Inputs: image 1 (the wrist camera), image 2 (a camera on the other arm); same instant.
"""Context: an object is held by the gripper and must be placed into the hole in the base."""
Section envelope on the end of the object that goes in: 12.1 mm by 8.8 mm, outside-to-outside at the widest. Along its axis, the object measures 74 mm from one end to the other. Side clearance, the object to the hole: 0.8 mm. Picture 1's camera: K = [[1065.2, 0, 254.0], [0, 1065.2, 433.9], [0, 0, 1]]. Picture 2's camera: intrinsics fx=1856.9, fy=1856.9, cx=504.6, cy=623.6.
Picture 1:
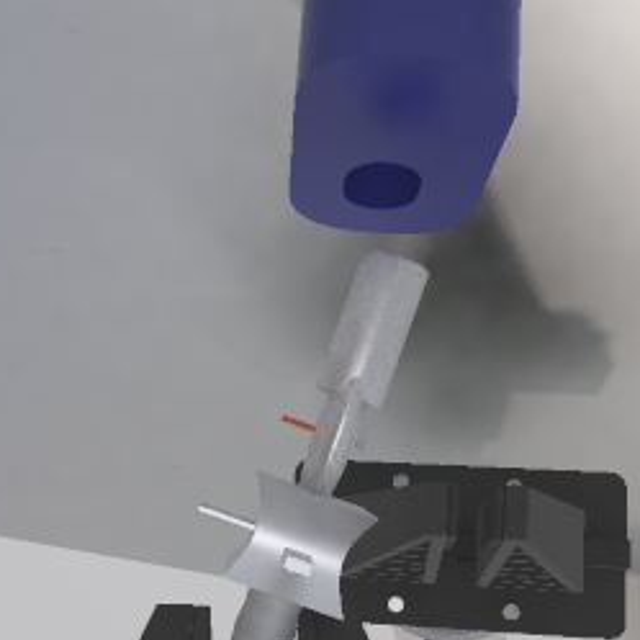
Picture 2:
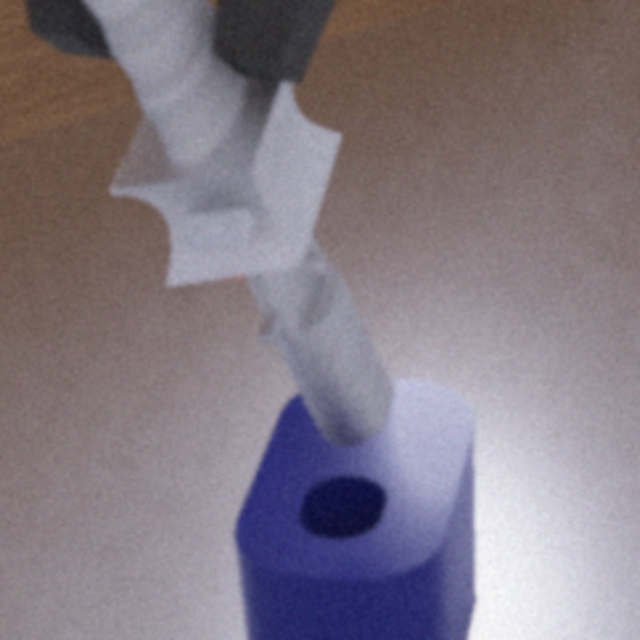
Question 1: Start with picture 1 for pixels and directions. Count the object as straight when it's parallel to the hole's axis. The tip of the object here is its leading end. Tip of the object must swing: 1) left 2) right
1
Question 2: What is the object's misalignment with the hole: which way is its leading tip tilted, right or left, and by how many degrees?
Right, 16 degrees
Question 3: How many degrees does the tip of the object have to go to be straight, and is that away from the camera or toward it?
12°, away from the camera
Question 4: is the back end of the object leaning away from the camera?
yes
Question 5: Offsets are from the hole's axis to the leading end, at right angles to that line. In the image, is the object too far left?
No
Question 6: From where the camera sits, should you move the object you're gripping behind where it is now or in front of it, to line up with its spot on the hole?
Behind
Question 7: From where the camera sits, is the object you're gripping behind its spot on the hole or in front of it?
In front
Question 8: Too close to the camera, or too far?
Too close.
